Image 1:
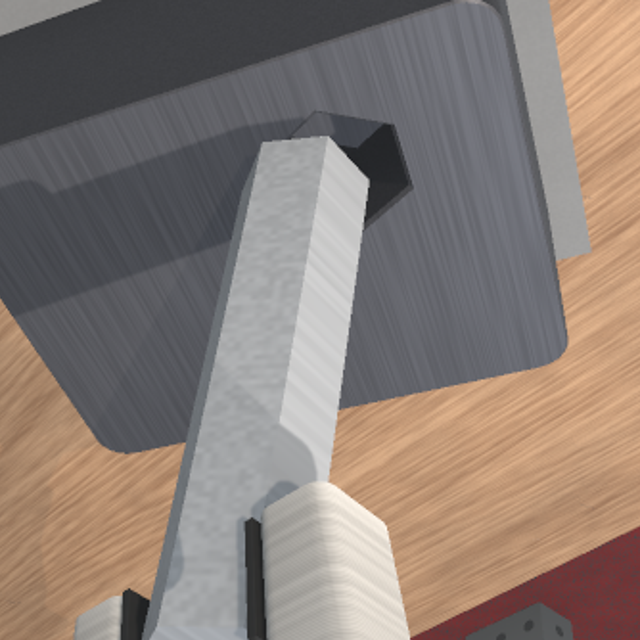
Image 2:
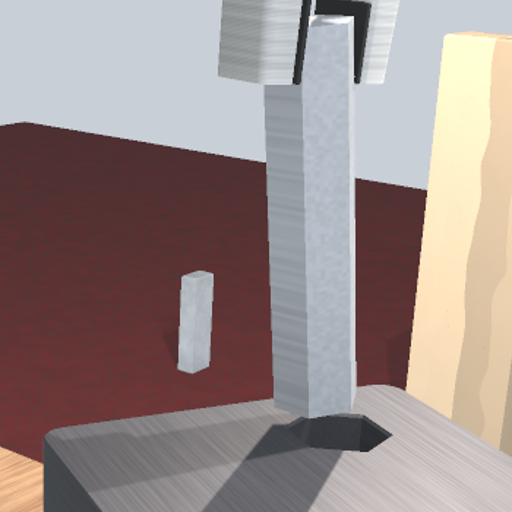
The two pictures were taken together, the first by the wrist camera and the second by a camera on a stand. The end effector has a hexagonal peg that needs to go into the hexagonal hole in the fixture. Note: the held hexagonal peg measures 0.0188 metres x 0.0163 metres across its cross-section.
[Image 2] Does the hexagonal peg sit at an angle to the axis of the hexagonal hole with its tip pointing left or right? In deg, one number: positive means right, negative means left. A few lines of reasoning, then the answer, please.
Tip at (315, 399)
50 mm back along its center line: (311, 172)
If it were straight, that would be at (334, 170)
The difference has a component of 22.4 px left
At about 5.04 px/mm, that's 22.4 / 5.04 = 4.4 mm
Its back end leans asin(4.4 / 50) = 5° that way, so its tip points right
Answer: 5
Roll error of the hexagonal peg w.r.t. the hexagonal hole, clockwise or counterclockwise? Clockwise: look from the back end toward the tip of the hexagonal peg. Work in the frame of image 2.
Counterclockwise
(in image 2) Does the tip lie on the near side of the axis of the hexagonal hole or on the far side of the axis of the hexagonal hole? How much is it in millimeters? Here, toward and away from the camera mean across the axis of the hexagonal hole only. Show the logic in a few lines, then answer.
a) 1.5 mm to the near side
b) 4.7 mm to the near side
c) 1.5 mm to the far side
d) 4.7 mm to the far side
Image 2: tip at (315, 399), hexagonal hole at (338, 430)
Image 1: tip at (304, 186), hexagonal hole at (338, 175)
Let g be the gap along the axis, d the offset away from image 2's camera, and s the offset to the right in image 2
s ≈ -5.4 mm
In image 2 it looks 6.1 mm out along the axis: 0.92 g + 0.39 d = 6.1
In image 1 it looks 1.3 mm out along the axis: 0.6 g - 0.77 d + 0.22 s = 1.3
Solving: g = 6.0 mm, d = 1.5 mm
Answer: c
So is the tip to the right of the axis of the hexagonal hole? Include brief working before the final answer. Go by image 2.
Tip at (315, 399), hexagonal hole at (338, 430)
Gap along the axis ≈ 6.0 mm
Pushed straight in, it lands at (313, 425)
Its miss has a component of 25.3 px left
Scale that way ≈ 4.69 px/mm
Offset = 25.3 / 4.69 = 5.4 mm
Answer: No
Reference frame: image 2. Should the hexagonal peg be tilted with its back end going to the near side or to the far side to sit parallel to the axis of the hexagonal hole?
Far side
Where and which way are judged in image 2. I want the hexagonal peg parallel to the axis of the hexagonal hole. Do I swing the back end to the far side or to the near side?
Far side
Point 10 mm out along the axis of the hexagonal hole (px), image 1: (337, 218)
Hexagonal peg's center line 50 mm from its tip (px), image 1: (256, 454)
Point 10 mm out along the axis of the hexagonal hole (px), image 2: (342, 387)
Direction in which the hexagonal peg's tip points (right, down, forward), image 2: [0.07, 0.93, 0.37]
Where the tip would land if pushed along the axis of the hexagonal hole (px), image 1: (305, 160)
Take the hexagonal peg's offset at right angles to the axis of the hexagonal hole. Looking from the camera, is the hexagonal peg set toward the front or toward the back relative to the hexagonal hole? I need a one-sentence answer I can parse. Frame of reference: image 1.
It is set toward the front.
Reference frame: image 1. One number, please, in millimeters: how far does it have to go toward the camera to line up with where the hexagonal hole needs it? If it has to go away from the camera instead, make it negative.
-2.7 mm
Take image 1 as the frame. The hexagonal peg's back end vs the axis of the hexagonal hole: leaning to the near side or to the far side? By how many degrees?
Far side, 2°
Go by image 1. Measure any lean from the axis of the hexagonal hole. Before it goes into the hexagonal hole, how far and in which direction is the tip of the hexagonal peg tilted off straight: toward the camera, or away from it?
2° toward the camera
